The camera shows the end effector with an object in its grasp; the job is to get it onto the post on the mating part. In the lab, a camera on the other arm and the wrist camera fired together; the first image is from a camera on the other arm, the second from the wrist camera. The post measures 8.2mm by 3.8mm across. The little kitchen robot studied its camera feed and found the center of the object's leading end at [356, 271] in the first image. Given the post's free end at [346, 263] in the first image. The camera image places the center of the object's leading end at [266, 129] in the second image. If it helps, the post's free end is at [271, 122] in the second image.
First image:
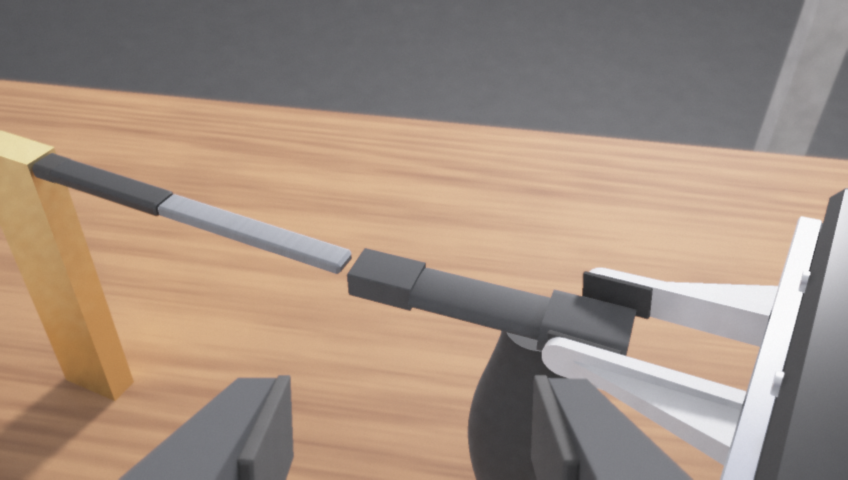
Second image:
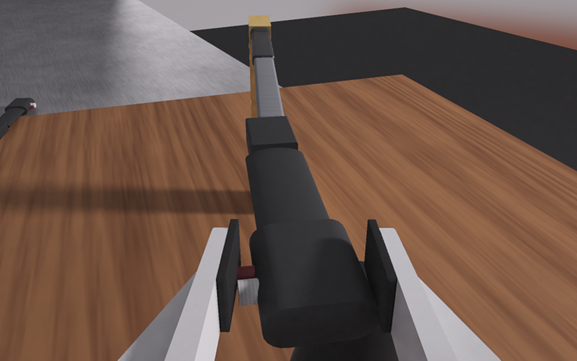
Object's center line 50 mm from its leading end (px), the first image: [532, 315]
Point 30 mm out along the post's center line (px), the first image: [444, 294]
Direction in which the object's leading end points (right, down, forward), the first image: [-0.94, -0.22, 0.27]
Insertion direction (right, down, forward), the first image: [-0.91, -0.28, 0.31]
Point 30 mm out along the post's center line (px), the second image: [277, 172]
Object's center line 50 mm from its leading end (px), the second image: [295, 229]
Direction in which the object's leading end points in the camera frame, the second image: [-0.16, -0.50, 0.85]
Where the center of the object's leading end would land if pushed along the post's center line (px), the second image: [266, 123]
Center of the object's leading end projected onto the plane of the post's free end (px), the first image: [343, 266]
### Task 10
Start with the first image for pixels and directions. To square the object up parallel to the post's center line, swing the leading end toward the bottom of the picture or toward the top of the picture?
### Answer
Up
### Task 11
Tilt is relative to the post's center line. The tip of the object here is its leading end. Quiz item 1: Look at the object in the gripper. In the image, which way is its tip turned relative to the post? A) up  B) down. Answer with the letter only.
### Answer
B
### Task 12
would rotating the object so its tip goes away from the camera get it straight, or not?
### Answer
yes
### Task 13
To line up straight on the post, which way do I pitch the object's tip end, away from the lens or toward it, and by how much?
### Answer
Away from the lens, 2.2°
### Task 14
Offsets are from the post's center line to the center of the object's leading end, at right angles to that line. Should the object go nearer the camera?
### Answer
No
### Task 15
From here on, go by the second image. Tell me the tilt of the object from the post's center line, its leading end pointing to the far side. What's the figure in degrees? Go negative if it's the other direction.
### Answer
0.6
